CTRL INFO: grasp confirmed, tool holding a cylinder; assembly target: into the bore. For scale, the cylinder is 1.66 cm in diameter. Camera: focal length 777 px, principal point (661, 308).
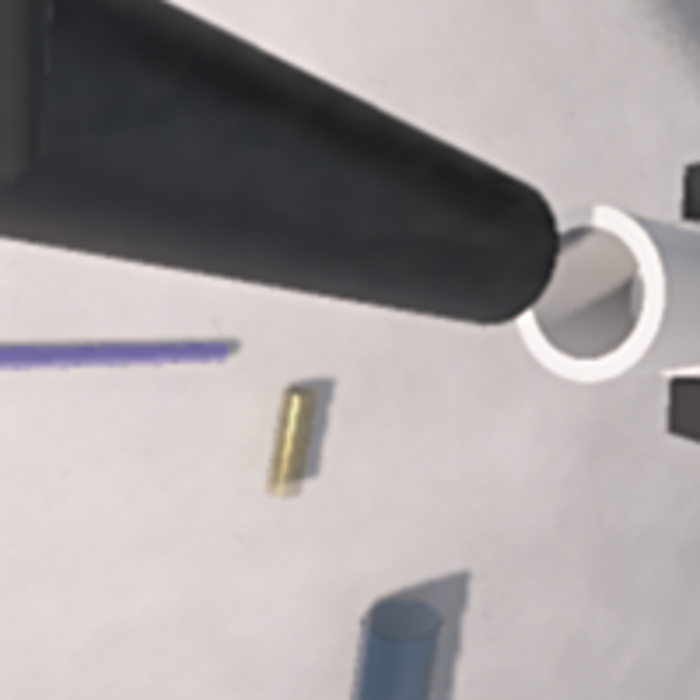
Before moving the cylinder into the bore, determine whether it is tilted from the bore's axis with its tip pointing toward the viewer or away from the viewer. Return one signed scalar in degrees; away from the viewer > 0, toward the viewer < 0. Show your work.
If it were straight, the cylinder would be seen about 39° from end-on
It's seen about 37° from end-on
Its rear end leans 39 - 37 = 2° toward the viewer, so its tip points away from the viewer
Answer: 2

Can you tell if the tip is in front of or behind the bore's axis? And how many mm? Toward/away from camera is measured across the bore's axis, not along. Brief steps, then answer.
Tip at (493, 250), bore at (585, 293)
Gap along the axis ≈ 14.7 mm
Pushed straight in, it lands at (568, 260)
Its miss has a component of 20.1 px away from the viewer
Scale that way ≈ 6.77 px/mm
Offset = 20.1 / 6.77 = 3.0 mm
Answer: behind, 3.0 mm

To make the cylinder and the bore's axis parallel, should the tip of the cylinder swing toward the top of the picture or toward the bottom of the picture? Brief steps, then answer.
Tip at (493, 250)
30 mm back along its center line: (254, 170)
If it were straight, that would be at (235, 216)
The difference has a component of 47.4 px toward the top of the picture
At about 13.56 px/mm, that's 47.4 / 13.56 = 3.5 mm
Its rear end leans asin(3.5 / 30) = 7° that way, so its tip points toward the bottom of the picture
Answer: up
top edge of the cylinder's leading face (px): (506, 176)
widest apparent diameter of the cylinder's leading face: 152 px
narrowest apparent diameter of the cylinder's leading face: 124 px
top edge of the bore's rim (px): (591, 225)
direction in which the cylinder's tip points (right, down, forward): [0.39, 0.13, 0.91]
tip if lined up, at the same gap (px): (512, 288)
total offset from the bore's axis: 4.8 mm
